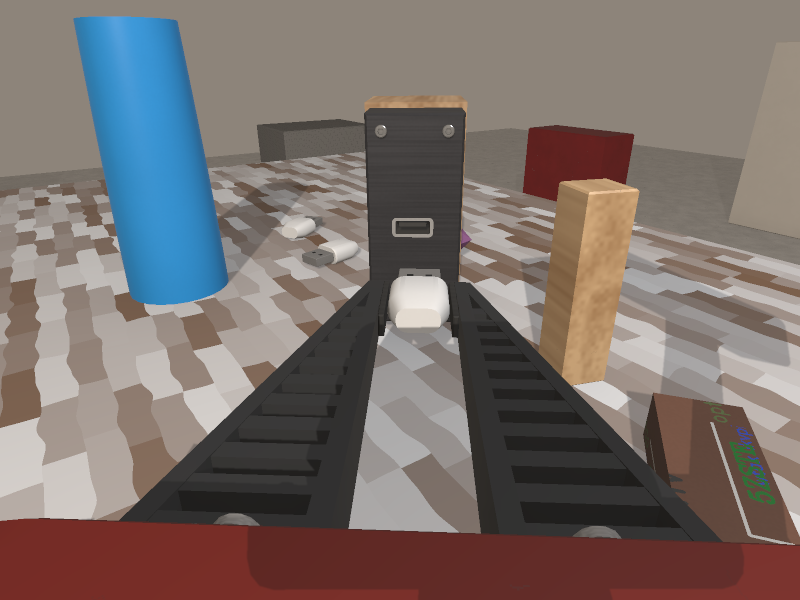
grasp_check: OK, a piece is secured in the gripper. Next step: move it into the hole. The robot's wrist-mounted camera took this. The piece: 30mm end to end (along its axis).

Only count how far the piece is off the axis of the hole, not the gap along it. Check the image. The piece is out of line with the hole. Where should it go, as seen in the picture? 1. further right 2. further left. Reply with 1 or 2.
2
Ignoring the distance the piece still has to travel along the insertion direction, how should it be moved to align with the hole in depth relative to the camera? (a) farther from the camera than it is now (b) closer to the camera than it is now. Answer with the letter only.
b
